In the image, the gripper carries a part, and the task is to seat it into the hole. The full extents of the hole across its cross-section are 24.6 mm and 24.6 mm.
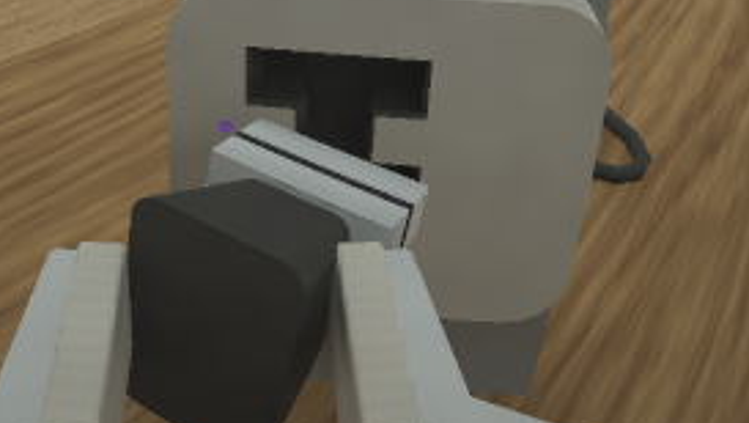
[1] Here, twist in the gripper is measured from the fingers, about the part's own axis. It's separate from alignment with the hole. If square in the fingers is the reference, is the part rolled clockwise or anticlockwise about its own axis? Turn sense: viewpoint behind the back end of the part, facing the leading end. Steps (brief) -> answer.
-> Across its leading end, its midline runs from [255, 193] to [406, 260]
Square in the fingers, that would run from [254, 204] to [408, 248]
So it's rolled about 9° clockwise
Answer: Clockwise
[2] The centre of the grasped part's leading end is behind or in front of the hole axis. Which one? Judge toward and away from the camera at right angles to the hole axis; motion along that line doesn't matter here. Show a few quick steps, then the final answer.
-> Leading end at [328, 226], hole at [333, 136]
Gap along the axis ≈ 15.3 mm
Pushed straight in, it lands at [340, 168]
Its miss has a component of 30.0 px away from the viewer
Scale that way ≈ 5.9 px/mm
Offset = 30.0 / 5.9 = 5.1 mm
Answer: Behind
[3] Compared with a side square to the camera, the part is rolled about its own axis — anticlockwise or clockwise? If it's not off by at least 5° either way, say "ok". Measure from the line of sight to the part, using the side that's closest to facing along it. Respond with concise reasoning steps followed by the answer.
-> Across its leading end, its midline runs from [255, 193] to [406, 260]
Square to the camera, that would run from [269, 164] to [388, 288]
So it's rolled about 28° anticlockwise
Answer: Anticlockwise
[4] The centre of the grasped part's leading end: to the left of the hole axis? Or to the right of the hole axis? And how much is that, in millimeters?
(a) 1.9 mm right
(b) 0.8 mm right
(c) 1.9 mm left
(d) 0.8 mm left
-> a
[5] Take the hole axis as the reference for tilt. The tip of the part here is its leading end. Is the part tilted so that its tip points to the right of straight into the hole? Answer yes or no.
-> yes
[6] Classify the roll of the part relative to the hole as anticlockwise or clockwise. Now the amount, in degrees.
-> Clockwise, 7°
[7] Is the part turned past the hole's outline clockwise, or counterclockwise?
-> clockwise
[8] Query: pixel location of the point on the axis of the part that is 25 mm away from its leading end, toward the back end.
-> [223, 321]
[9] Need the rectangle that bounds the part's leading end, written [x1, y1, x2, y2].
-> [246, 122, 422, 325]
